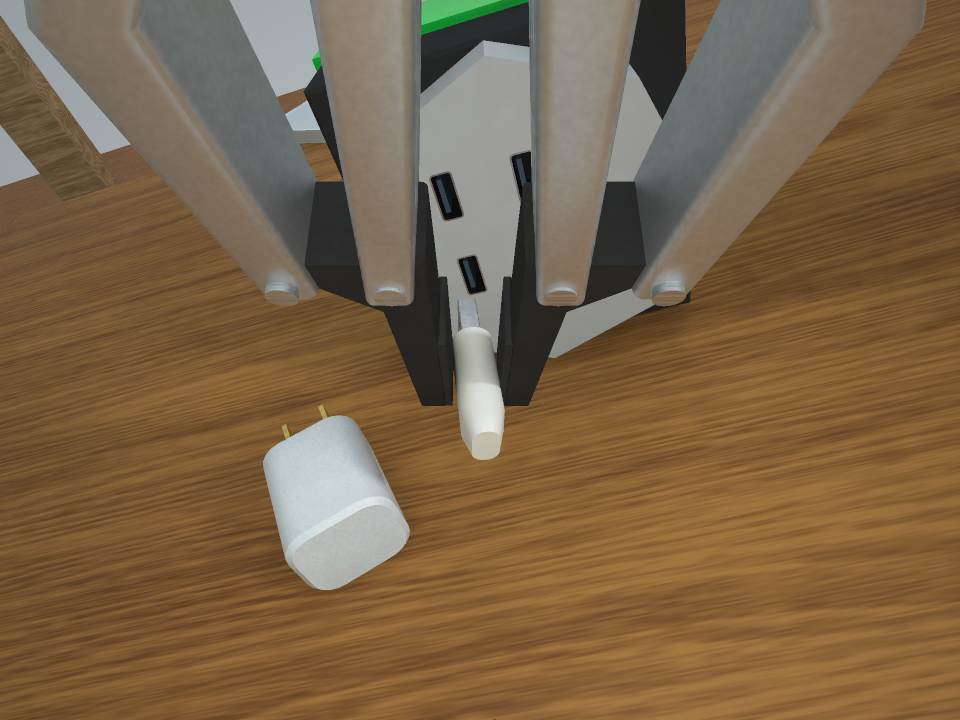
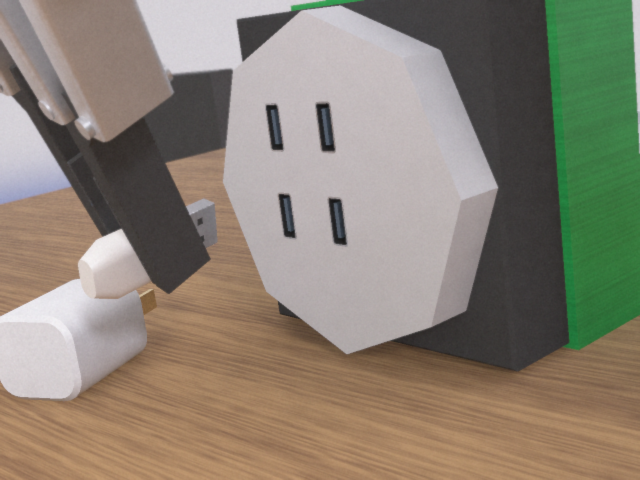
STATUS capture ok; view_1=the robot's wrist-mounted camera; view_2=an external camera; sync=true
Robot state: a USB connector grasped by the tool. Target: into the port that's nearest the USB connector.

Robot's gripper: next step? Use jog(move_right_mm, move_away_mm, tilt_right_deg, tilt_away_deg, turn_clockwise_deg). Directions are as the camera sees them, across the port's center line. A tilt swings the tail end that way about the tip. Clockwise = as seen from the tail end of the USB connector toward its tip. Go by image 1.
jog(1.5, 4.7, -6, -5, -15)

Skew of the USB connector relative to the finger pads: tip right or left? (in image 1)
left
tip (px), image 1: (466, 315)
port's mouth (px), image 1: (472, 275)
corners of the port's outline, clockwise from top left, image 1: (457, 259), (475, 255), (486, 290), (469, 294)
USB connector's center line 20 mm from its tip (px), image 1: (475, 374)
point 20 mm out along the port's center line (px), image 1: (472, 316)
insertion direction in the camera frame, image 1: [0.00, -0.67, 0.74]
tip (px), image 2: (211, 220)
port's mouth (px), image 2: (287, 215)
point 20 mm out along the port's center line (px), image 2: (231, 233)
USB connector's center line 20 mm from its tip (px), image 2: (152, 248)
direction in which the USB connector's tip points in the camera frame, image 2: [0.66, -0.37, 0.65]
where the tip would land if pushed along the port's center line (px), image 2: (284, 198)
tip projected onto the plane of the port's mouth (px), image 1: (467, 261)
